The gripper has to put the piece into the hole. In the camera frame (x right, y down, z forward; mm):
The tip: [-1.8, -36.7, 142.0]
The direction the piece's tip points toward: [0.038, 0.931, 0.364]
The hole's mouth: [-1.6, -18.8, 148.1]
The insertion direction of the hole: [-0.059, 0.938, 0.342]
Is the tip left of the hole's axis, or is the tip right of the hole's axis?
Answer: Left

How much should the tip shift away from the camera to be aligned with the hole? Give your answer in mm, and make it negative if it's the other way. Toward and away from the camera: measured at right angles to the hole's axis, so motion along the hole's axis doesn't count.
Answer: -0.4

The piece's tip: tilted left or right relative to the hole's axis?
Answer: Right

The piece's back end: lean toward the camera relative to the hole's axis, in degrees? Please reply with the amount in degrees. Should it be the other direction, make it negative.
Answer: 1
